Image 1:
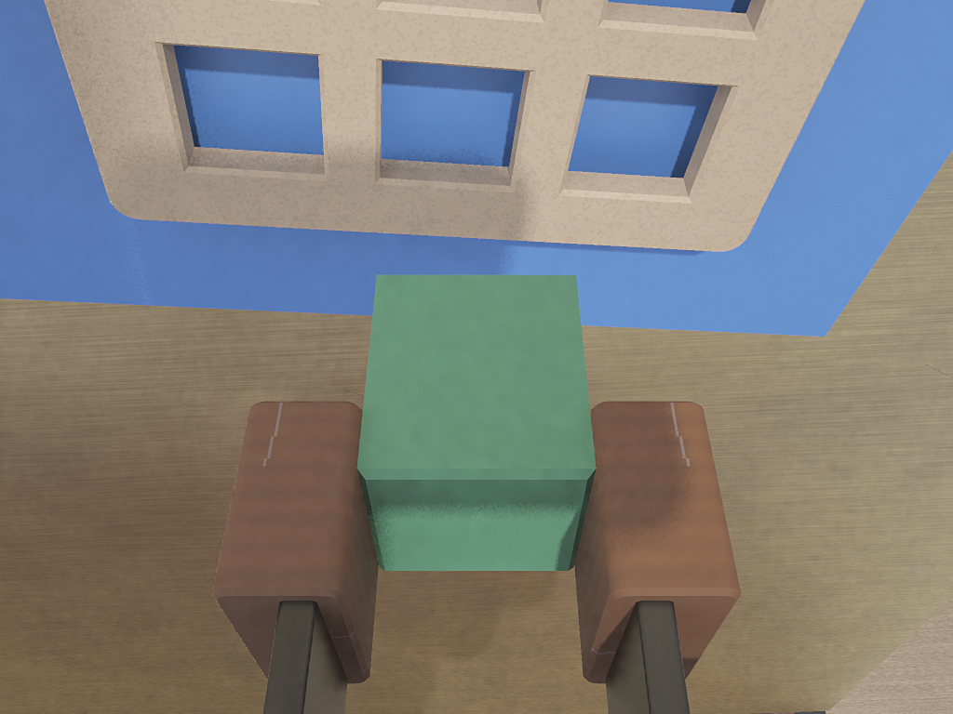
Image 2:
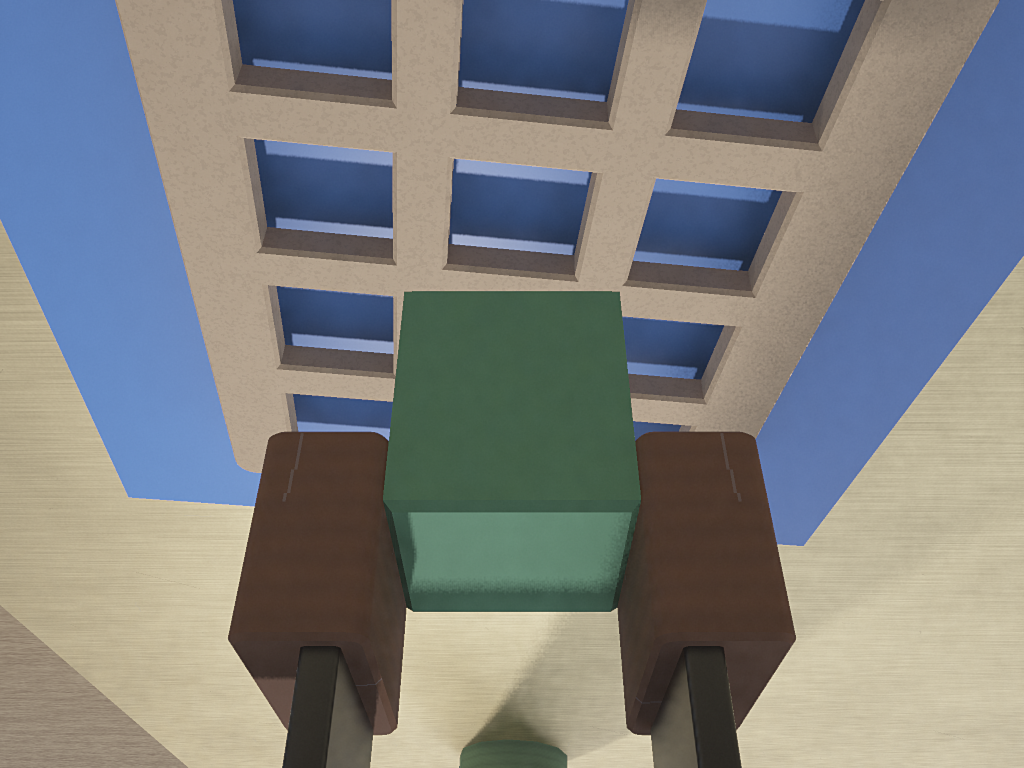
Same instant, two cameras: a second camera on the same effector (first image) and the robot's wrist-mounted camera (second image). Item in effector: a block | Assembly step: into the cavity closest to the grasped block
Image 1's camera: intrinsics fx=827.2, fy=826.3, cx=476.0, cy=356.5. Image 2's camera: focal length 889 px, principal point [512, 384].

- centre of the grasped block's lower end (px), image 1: [476, 333]
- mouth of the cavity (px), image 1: [450, 130]
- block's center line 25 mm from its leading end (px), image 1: [476, 519]
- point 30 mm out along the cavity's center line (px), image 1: [452, 260]
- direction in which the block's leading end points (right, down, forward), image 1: [0.00, -0.79, 0.62]
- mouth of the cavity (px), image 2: [542, 47]
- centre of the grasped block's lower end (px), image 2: [511, 354]
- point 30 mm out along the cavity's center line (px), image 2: [541, 185]
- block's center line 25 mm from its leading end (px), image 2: [511, 556]
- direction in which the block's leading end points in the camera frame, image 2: [0.00, -0.79, 0.62]
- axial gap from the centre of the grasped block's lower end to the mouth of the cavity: 49.9 mm
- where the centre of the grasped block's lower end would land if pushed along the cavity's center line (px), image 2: [520, 95]
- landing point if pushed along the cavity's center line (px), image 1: [468, 89]

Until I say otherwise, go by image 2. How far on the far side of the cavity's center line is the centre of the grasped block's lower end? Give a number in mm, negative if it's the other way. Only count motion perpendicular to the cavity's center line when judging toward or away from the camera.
7.8

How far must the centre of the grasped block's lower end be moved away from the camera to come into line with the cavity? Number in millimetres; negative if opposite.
-7.8

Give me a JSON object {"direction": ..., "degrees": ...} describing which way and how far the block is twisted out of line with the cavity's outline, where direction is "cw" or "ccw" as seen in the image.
{"direction": "ccw", "degrees": 5.8}

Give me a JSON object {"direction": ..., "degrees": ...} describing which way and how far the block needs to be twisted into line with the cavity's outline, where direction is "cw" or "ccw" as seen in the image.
{"direction": "cw", "degrees": 5.8}

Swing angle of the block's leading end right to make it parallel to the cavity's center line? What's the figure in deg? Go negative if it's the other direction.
1.4

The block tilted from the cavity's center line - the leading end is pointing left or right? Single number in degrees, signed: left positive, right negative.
1.4
